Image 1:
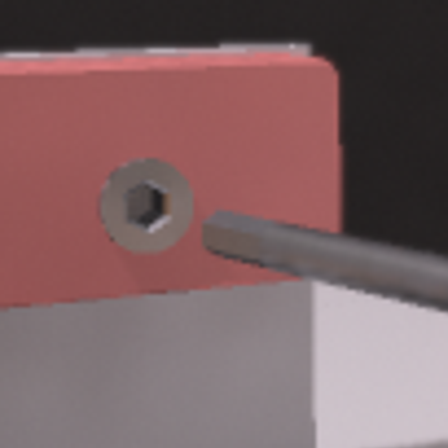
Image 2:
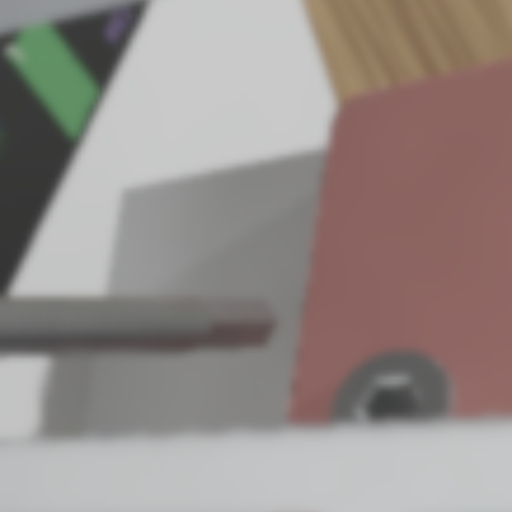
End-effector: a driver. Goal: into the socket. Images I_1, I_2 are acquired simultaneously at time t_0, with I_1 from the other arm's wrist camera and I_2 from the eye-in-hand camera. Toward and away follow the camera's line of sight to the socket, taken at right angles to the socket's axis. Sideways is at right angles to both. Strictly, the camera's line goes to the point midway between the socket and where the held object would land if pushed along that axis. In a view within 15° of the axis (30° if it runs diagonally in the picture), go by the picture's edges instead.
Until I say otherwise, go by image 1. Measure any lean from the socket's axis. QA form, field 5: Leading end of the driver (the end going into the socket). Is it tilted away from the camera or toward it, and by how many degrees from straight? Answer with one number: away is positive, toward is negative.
-19°
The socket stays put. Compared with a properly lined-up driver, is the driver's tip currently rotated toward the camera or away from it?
The tip is rotated 19° toward the camera.
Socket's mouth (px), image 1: (148, 206)
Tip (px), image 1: (216, 232)
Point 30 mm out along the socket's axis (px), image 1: (232, 247)
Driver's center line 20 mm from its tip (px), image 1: (346, 261)
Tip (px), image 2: (253, 323)
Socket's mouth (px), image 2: (388, 405)
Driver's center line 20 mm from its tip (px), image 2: (111, 325)
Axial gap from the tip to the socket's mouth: 23.9 mm
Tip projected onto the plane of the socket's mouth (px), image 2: (393, 408)
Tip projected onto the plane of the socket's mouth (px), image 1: (151, 201)
